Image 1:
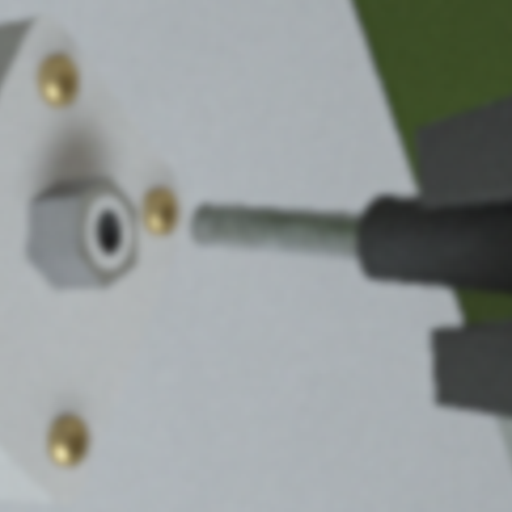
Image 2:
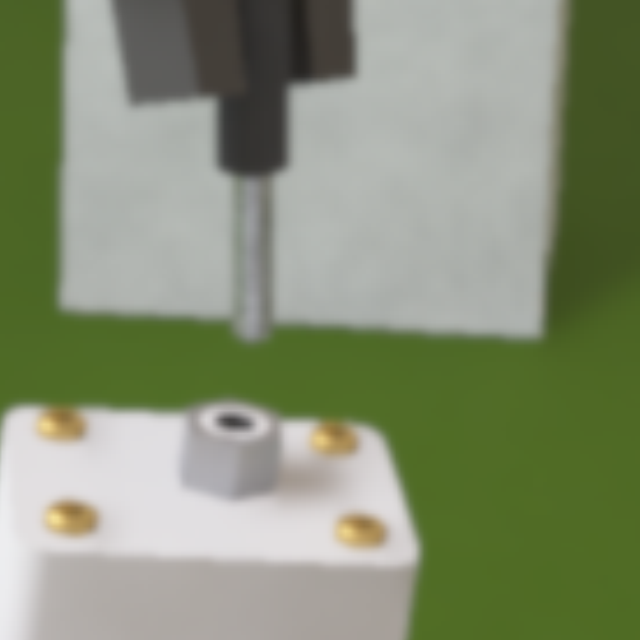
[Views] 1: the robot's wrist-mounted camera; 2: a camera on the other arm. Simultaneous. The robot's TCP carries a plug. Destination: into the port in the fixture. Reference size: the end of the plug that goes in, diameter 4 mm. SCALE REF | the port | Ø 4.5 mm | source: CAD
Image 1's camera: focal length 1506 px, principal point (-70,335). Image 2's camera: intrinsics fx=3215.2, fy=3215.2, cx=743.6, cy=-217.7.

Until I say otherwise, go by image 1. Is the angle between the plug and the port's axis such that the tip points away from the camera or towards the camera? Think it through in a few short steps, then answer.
If it were straight, the plug would be seen about 57° from end-on
It's seen about 53° from end-on
Its tail end leans 57 - 53 = 4° towards the camera, so its tip points away from the camera
=> Away
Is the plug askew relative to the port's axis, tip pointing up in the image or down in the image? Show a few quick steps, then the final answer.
Tip at (198,224)
20 mm back along its center line: (402,239)
If it were straight, that would be at (412,210)
The difference has a component of 27.8 px down in the image
At about 12.46 px/mm, that's 27.8 / 12.46 = 2.2 mm
Its tail end leans asin(2.2 / 20) = 6° that way, so its tip points up in the image
=> Up
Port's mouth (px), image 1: (108,232)
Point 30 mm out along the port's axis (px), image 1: (415,214)
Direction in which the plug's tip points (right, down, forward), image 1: [-0.68, -0.12, 0.73]
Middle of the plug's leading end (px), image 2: (253,335)
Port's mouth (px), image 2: (234,422)
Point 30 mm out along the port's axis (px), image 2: (277,139)
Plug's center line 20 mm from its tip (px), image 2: (253,145)
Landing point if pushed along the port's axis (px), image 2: (240,423)
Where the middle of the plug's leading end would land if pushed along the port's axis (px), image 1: (111,229)
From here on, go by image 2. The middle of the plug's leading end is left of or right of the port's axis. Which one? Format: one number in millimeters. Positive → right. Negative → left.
0.5
